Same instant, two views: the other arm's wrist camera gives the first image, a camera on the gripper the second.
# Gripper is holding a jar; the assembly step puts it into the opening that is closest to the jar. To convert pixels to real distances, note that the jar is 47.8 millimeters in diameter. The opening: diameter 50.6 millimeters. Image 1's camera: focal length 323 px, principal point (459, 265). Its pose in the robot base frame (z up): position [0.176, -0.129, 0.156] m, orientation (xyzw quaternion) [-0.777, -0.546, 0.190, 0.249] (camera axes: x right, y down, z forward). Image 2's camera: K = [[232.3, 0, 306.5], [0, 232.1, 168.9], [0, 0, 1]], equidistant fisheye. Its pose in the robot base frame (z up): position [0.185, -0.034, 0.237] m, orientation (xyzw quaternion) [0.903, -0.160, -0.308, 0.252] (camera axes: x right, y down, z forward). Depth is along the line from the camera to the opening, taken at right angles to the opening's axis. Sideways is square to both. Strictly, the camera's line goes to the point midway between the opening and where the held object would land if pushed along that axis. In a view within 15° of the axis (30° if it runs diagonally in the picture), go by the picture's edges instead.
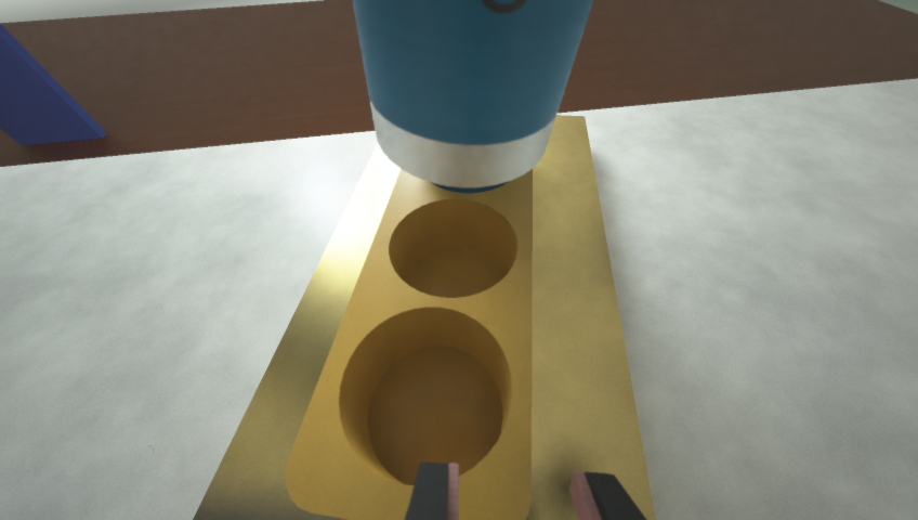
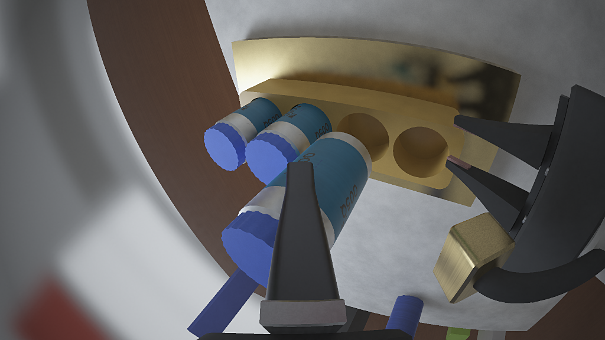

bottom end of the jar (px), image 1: (461, 135)
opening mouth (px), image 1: (453, 242)
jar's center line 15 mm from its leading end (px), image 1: (465, 81)
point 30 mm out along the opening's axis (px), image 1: (449, 181)
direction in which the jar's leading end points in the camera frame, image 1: [-0.06, 0.57, 0.82]
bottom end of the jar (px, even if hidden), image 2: (341, 160)
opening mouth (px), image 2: (361, 138)
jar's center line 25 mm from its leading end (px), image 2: (328, 177)
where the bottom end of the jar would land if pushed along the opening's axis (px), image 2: (359, 134)
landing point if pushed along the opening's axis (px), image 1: (463, 238)
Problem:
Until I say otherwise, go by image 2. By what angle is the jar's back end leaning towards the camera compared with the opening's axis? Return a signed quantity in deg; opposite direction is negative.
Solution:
+5
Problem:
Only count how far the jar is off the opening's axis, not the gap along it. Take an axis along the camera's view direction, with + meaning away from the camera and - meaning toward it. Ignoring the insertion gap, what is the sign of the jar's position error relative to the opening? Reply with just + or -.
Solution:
-
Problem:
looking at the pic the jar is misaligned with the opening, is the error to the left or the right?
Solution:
to the left
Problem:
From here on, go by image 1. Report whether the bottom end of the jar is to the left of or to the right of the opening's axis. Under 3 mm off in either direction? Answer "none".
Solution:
right
